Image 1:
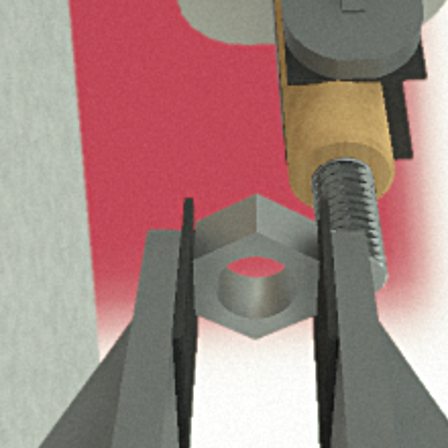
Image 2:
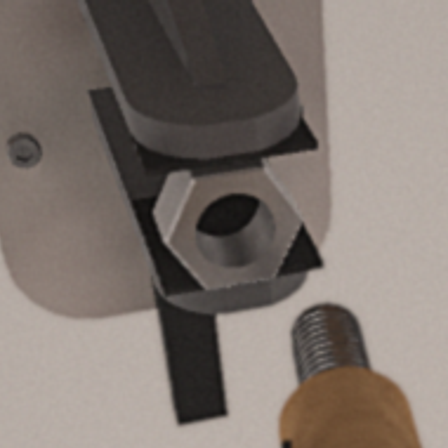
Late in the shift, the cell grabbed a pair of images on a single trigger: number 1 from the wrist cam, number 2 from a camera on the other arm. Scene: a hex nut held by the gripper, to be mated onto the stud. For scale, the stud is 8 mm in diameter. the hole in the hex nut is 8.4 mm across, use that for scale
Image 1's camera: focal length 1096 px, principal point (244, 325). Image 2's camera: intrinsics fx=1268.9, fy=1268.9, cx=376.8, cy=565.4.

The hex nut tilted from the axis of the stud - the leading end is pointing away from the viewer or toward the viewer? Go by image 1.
away
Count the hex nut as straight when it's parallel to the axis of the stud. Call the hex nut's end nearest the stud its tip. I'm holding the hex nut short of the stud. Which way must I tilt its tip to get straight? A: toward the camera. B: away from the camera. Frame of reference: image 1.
A
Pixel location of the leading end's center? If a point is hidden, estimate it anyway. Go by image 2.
(235, 231)
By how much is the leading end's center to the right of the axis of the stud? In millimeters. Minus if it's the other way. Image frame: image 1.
-10.7
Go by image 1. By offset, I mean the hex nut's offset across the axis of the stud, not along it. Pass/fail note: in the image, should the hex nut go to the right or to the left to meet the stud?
To the right
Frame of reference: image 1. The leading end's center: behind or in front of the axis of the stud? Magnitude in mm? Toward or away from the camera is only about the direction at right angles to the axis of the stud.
9.6 mm in front
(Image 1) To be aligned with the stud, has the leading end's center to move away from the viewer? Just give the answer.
yes
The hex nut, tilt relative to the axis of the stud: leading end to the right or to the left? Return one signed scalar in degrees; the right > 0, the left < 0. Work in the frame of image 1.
+1
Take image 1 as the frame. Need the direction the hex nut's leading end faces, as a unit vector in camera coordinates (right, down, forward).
[0.01, -0.68, 0.74]
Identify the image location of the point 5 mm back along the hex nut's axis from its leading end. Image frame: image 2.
(225, 208)
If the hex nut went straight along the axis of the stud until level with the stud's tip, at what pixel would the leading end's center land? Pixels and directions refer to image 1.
(255, 231)
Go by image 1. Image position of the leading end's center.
(256, 247)
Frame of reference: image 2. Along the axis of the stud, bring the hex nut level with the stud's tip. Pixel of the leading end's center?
(236, 242)
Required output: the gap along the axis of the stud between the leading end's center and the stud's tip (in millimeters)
2.3
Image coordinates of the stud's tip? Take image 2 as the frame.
(325, 332)
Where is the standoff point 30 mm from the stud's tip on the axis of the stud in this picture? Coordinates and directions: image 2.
(298, 208)
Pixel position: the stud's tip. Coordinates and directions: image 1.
(354, 279)
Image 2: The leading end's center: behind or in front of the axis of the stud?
in front
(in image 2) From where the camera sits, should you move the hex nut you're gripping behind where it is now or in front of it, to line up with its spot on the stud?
Behind
